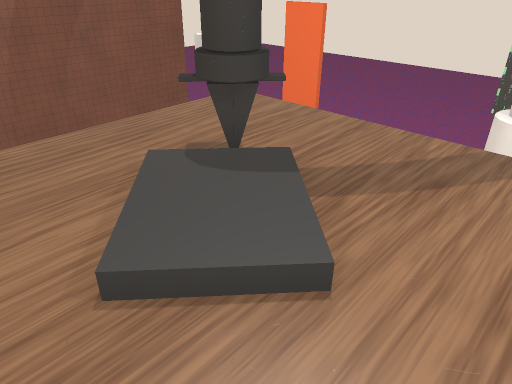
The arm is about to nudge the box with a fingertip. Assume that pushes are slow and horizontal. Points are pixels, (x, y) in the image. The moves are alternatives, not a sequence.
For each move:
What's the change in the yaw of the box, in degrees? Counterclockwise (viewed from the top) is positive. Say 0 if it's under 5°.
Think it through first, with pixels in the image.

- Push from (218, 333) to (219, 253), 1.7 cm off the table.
Center of mass: (219, 204)
Looking along the push, its line passes 0.1 cm right of the center of mass.
That leaves almost no lever to turn it.
Answer: 0

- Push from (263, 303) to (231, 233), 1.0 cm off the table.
Center of mass: (219, 204)
The line of the push goes through the center of mass.
That leaves almost no lever to turn it.
Answer: 0

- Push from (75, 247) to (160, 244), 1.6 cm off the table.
Center of mass: (219, 204)
Looking along the push, its line passes 6.4 cm right of the center of mass.
Pushing on the right turns it counterclockwise.
Answer: 12
